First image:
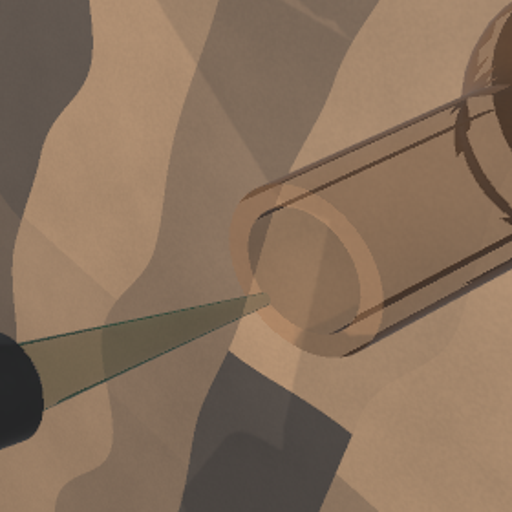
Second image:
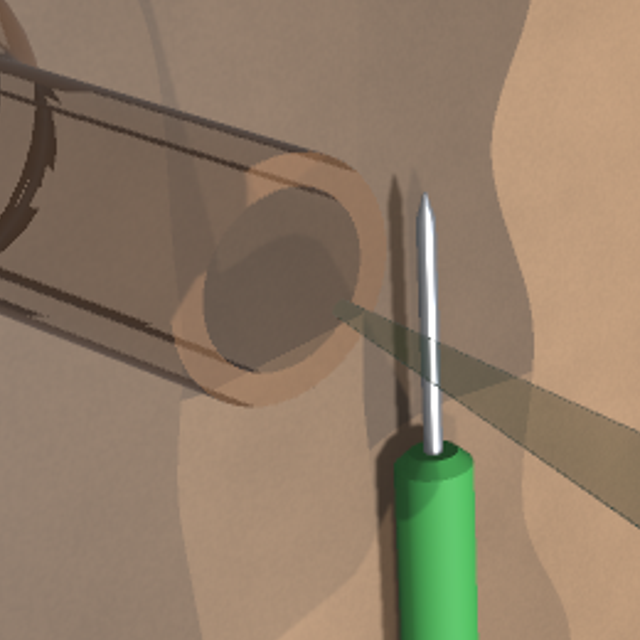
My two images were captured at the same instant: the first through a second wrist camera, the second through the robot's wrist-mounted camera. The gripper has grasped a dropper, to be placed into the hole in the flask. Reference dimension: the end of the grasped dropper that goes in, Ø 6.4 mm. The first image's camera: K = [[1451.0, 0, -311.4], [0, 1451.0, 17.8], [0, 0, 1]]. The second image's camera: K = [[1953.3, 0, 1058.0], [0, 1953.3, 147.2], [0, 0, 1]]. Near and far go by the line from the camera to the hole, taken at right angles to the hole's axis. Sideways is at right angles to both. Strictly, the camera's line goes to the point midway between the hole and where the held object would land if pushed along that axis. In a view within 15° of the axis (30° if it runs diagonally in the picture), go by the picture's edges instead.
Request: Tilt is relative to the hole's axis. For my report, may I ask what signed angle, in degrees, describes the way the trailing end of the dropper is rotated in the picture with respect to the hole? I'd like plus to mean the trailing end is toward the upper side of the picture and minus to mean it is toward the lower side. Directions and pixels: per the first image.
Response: +5°
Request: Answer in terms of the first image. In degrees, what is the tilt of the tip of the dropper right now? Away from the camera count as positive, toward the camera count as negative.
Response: +9°
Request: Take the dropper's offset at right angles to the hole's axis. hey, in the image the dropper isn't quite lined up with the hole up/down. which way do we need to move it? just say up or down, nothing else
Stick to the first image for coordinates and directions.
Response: up
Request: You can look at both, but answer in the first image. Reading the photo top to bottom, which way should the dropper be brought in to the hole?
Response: Toward the top
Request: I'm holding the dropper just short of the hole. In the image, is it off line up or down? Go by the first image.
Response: down
